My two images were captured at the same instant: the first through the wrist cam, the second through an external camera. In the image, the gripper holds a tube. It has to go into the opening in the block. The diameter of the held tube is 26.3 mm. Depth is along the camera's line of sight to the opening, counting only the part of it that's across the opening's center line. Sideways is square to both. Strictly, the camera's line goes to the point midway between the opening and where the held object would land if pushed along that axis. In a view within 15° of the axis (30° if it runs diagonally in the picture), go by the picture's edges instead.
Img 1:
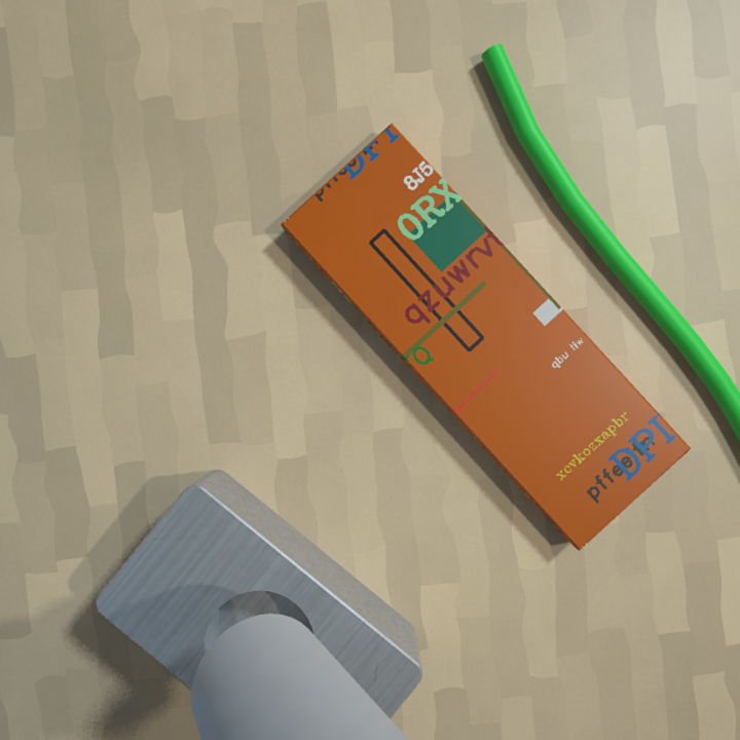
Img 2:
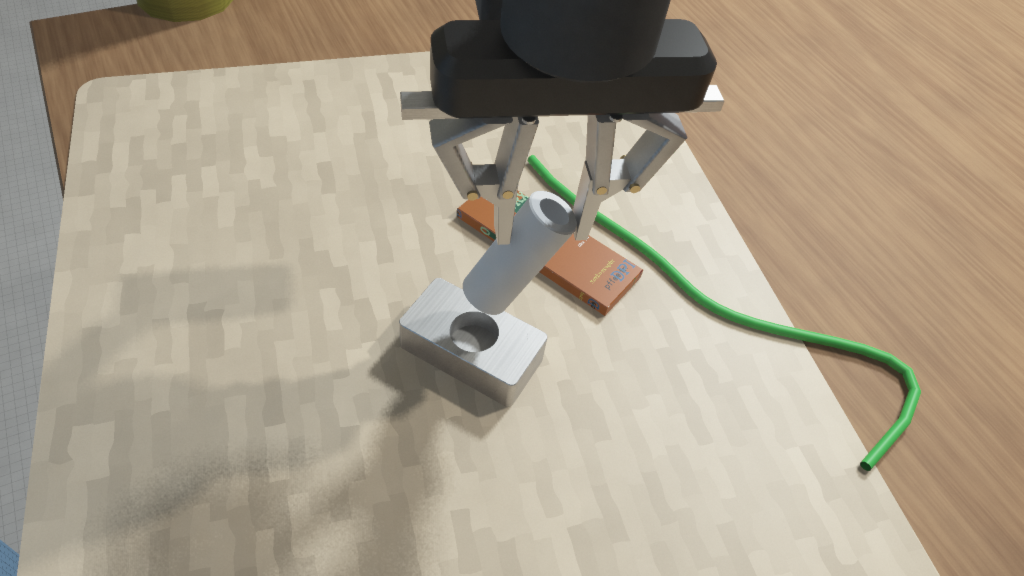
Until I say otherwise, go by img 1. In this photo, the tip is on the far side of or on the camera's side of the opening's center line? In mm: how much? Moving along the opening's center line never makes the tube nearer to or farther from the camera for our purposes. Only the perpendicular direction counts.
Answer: 6 mm to the camera's side
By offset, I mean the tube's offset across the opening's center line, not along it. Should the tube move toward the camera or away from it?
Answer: away
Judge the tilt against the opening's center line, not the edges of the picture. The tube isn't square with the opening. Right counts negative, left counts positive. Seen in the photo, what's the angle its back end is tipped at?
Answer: -24.1°
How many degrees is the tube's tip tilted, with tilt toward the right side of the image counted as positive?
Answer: -24.1°
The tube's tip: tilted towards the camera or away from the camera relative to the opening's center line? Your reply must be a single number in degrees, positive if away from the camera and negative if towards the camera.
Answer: 10.2
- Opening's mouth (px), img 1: [259, 646]
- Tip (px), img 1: [260, 682]
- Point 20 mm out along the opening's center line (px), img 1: [241, 691]
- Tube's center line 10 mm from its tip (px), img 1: [275, 708]
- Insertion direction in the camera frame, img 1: [0.01, 0.01, 1.00]
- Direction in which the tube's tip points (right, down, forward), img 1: [-0.43, 0.02, 0.90]
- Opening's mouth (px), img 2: [474, 331]
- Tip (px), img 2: [485, 293]
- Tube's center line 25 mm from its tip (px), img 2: [510, 264]
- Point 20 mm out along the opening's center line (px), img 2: [476, 309]
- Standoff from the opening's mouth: 26 mm
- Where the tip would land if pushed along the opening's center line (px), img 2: [482, 323]
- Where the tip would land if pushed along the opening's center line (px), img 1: [280, 625]
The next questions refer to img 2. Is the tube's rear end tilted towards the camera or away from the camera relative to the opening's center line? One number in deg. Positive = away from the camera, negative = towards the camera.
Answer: 6.2
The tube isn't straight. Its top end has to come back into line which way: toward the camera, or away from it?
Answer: toward
